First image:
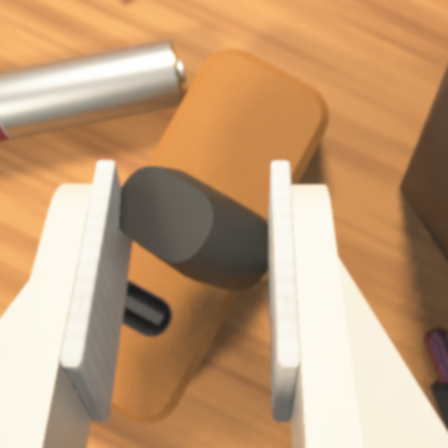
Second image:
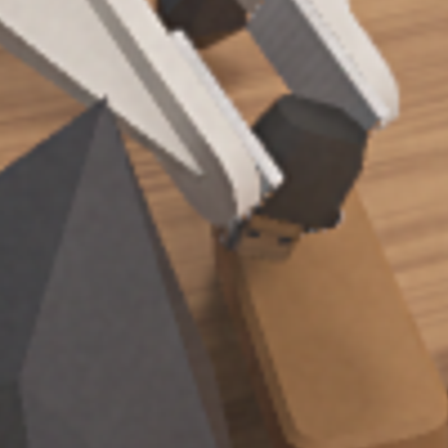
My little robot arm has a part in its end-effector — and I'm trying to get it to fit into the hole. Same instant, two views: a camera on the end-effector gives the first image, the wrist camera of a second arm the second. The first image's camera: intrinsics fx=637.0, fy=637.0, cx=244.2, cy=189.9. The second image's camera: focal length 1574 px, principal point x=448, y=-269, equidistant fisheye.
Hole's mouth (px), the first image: x=136, y=307
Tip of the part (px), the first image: x=248, y=251
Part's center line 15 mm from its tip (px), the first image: x=205, y=232
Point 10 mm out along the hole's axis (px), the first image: x=127, y=314
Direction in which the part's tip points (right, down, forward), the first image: [0.42, 0.27, 0.87]
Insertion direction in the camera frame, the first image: [0.00, 0.06, 1.00]
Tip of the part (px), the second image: x=253, y=246
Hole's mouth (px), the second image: x=304, y=219
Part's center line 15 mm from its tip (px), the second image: x=291, y=177
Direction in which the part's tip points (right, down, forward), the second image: [-0.45, 0.87, 0.21]
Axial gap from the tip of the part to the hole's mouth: 14.4 mm
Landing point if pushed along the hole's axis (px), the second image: x=258, y=306
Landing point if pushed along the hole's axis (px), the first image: x=247, y=248
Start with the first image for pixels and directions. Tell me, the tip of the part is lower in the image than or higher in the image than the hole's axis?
Higher
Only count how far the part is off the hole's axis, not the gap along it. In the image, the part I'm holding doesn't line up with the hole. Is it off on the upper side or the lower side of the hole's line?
upper
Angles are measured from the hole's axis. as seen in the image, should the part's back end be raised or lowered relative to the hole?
it should be lowered.
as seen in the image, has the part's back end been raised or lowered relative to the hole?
it's been raised.
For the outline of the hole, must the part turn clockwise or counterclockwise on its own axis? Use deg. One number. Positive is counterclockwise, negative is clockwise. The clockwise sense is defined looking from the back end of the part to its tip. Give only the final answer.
1.5
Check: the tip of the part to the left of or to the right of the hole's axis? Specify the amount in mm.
20.8 mm right
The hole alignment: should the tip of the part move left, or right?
Left
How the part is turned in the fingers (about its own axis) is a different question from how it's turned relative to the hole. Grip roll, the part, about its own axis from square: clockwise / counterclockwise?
Clockwise
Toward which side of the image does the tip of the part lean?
Right
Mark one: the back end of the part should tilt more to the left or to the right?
right
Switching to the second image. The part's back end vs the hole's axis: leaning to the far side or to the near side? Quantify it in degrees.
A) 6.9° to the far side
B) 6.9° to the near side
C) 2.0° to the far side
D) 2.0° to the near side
A
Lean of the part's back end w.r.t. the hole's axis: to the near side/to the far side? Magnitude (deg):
6.9° to the far side
